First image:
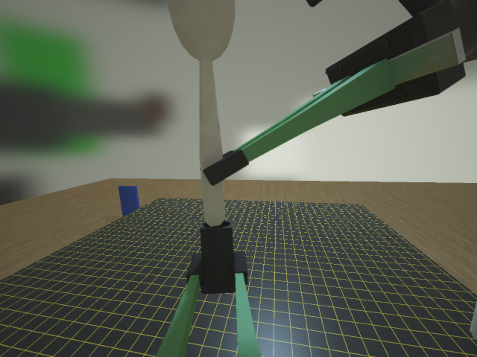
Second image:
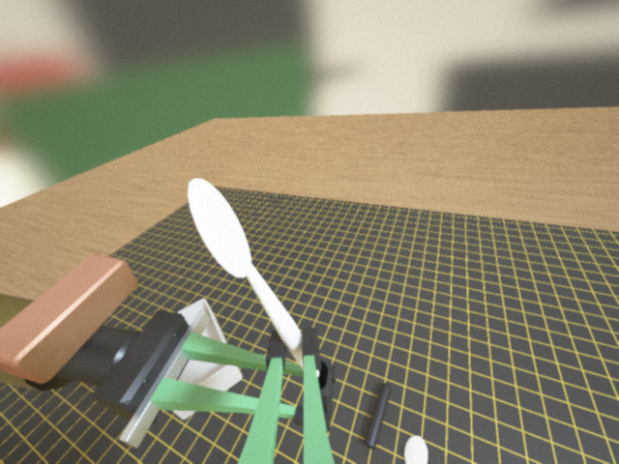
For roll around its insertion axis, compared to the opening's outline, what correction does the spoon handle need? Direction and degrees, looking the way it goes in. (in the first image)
Clockwise 14.3°
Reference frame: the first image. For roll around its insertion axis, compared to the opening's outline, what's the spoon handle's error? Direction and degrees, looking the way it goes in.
Counterclockwise 14.3°
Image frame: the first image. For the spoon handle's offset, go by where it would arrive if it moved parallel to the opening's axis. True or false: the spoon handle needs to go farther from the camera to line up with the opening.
True
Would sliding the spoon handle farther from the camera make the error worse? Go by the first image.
No
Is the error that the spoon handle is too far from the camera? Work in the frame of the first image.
No
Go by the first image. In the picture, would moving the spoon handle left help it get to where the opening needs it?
No
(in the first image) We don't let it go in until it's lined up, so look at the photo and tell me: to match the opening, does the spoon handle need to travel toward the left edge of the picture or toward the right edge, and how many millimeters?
Toward the right edge, 1.2 mm
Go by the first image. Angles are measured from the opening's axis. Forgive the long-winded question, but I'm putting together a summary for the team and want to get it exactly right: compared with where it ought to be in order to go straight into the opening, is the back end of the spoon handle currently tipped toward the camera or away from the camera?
Toward
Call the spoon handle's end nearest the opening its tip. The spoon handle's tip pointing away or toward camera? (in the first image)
away
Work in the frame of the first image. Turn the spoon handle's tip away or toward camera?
toward
